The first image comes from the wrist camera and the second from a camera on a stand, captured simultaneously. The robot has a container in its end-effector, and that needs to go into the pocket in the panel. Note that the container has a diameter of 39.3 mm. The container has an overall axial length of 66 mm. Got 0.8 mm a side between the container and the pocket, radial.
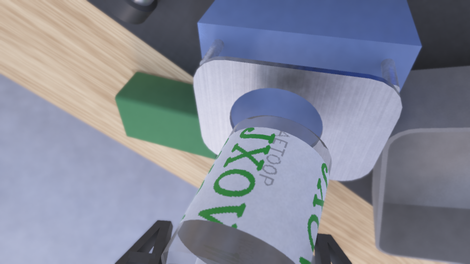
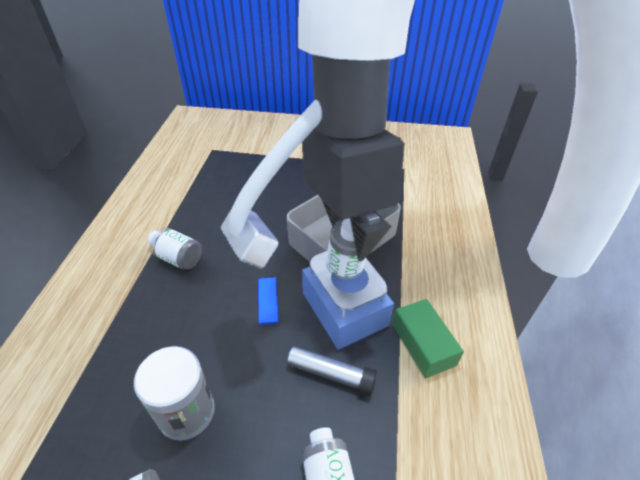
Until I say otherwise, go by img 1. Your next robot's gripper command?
Tilt the container's back end 7 deg to the right, pivoting on its leading end. Move the container 0.0043 m to the left and 0.0051 m away from the viewer. Then slide it straight in.
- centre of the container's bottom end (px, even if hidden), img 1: (279, 151)
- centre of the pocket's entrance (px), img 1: (274, 125)
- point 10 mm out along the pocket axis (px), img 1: (270, 142)
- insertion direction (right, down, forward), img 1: [0.26, -0.70, 0.67]
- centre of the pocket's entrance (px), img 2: (349, 277)
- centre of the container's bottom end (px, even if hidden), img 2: (344, 265)
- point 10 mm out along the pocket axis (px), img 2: (350, 271)
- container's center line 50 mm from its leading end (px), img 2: (350, 235)
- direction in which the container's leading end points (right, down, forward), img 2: [-0.07, 0.62, 0.78]
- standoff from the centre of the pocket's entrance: 0.0180 m
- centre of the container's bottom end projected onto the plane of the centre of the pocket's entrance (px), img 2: (343, 276)
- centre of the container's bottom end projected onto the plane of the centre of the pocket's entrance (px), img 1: (286, 119)
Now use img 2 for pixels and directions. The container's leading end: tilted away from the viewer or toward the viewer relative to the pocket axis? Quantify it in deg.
away, 5 deg
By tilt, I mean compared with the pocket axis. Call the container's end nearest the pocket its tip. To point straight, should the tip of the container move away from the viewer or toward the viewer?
toward
